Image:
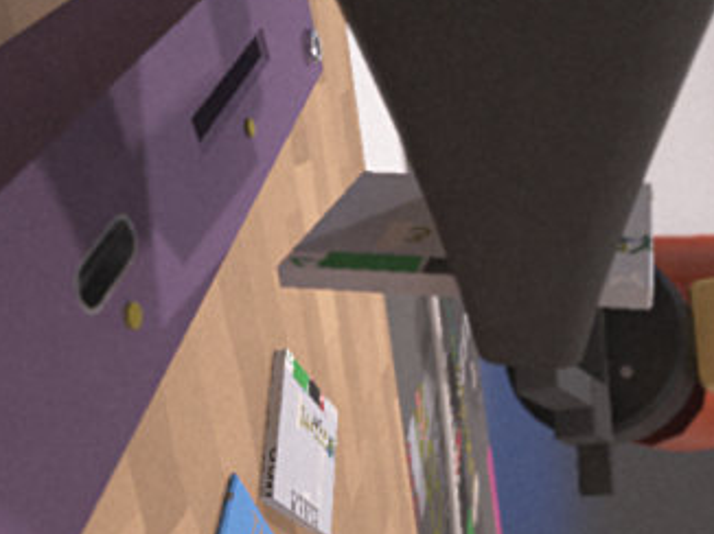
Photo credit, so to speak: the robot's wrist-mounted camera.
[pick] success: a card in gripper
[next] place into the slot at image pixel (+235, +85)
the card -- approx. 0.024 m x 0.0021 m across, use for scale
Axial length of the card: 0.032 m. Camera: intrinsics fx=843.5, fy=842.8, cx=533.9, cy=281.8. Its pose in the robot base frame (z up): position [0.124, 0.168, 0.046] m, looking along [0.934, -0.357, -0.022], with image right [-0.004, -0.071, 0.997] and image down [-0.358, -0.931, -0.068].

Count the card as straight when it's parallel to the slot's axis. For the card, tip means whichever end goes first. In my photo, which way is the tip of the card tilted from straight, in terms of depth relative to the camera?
Away from the camera

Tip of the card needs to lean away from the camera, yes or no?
No

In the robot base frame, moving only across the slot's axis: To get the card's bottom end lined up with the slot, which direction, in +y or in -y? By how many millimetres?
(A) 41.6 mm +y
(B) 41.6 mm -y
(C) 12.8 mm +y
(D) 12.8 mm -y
C

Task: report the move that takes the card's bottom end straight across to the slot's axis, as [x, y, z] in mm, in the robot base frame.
[8.8, 12.8, 0.0]

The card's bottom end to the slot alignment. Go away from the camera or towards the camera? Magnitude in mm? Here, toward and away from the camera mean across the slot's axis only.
away, 6.2 mm

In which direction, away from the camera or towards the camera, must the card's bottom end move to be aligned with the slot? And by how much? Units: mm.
away, 6.2 mm

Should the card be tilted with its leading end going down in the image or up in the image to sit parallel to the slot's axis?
down

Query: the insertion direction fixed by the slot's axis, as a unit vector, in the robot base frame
[0.00, 0.00, -1.00]

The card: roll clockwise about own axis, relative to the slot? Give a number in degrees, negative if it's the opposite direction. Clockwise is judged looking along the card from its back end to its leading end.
7.6

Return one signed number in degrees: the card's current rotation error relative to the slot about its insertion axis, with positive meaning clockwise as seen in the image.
7.6

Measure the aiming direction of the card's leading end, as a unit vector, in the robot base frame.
[0.13, 0.08, -0.99]
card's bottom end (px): [325, 221]
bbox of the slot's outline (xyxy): [195, 34, 267, 147]
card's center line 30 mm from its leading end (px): [631, 237]
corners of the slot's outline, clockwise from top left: [261, 34], [267, 55], [203, 147], [195, 122]
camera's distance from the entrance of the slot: 9.5 cm
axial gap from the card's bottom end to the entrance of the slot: 9.3 mm
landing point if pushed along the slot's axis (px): [232, 228]
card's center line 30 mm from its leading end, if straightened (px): [629, 200]
